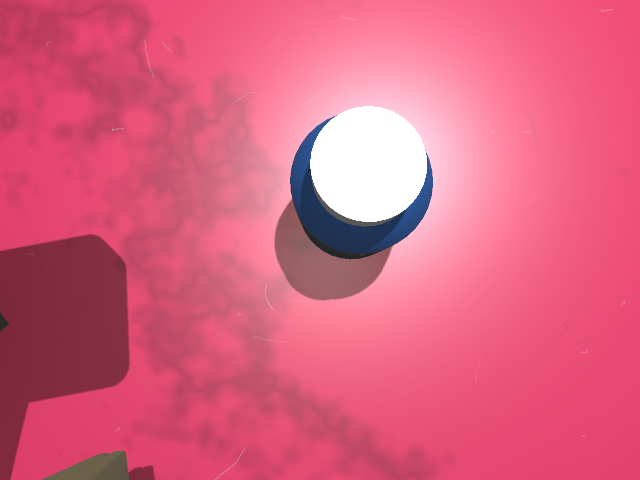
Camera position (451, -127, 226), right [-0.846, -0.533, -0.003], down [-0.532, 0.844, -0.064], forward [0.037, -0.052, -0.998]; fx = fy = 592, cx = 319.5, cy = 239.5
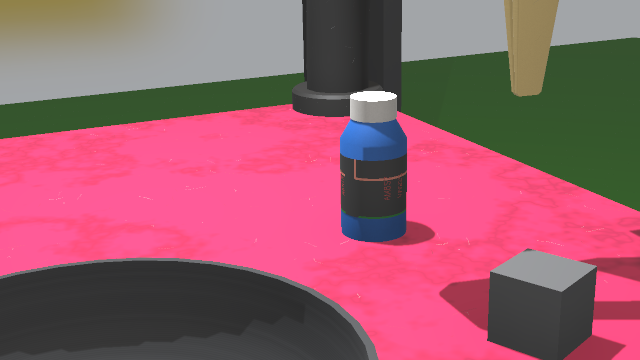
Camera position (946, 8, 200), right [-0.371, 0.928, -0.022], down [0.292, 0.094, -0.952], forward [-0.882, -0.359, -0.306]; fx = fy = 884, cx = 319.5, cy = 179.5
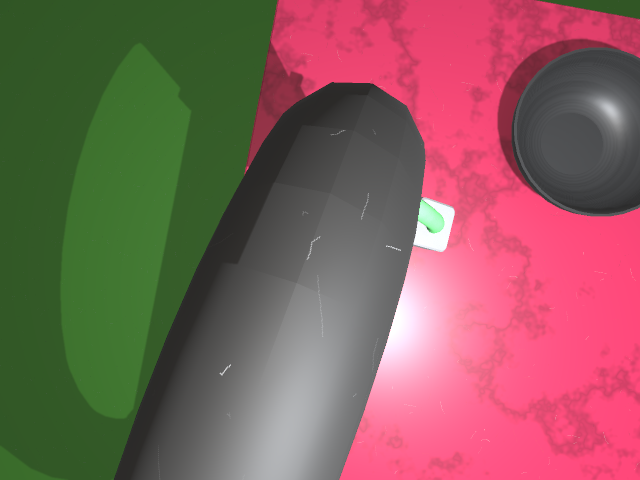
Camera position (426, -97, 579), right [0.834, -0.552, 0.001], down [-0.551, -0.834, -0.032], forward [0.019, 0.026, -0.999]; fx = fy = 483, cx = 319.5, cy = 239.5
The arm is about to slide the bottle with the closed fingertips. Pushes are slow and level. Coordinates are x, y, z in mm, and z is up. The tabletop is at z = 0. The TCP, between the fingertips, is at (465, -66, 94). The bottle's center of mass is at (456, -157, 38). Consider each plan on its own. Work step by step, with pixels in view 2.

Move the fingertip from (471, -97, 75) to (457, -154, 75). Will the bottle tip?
Center of mass: (373, 172)
Path: (465, 125) to (376, 112)
The push is 75 mm up, and the edge of the base is 20 mm past the center of mass.
Tipping takes table friction over about 0.3, and most tables have more.
Answer: Yes.

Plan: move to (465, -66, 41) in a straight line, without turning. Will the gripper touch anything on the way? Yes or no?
Path of the gripper's tip: (526, 94) to (521, 186)
Height above the table: 94 mm to 41 mm
Nothing is in the way.
Answer: No

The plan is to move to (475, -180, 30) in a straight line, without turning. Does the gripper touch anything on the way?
Path of the gripper's tip: (526, 94) to (326, 190)
Height above the table: 94 mm to 30 mm
After 84 mm, a finger hits the bottle at (386, 145).
Answer: Yes
